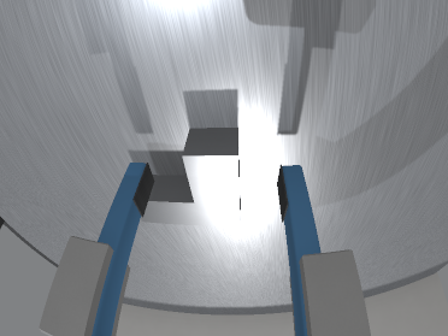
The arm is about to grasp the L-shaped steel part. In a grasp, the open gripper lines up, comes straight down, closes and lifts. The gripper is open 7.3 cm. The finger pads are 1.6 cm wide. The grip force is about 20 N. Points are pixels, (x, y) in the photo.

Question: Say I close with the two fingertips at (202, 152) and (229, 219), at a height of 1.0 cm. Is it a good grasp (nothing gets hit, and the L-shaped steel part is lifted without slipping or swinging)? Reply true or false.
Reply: false
